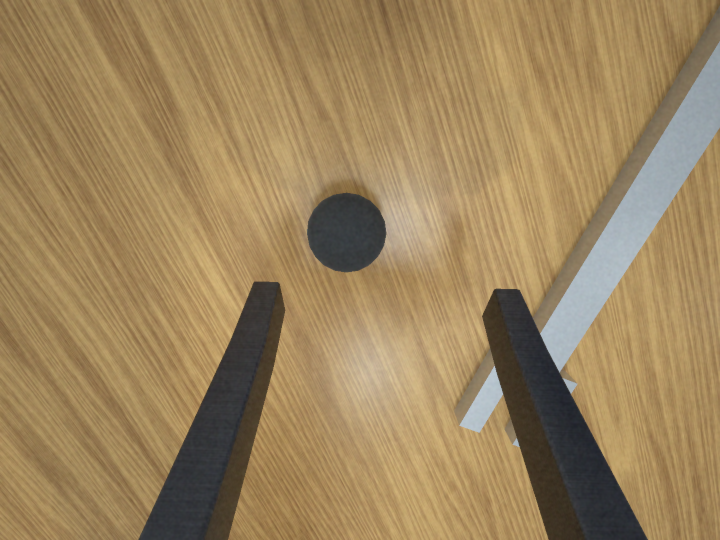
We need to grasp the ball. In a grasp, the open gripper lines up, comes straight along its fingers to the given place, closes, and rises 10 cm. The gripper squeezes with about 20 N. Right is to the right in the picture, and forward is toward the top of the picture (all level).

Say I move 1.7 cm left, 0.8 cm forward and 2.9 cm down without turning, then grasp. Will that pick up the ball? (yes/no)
no

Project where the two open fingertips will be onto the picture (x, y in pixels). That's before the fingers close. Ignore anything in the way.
[258, 256] and [431, 261]
